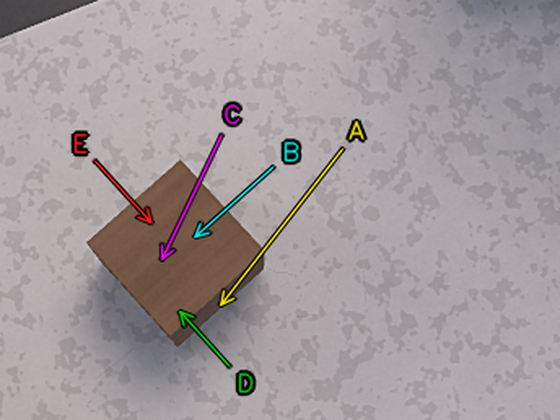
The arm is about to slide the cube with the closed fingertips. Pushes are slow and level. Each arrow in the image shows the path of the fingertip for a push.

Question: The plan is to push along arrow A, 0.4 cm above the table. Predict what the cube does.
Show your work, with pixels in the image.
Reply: The push goes from (342, 149) to (221, 304).
In the image, it goes mostly down.
The center of mass is at (178, 256). Projected to the push's height, it's at (181, 263).
The push's line passes right of the center of mass.
Pushing down, right of the center of mass, turns it clockwise.
Answer: It slides, and turns clockwise by about 35° (seen from above).
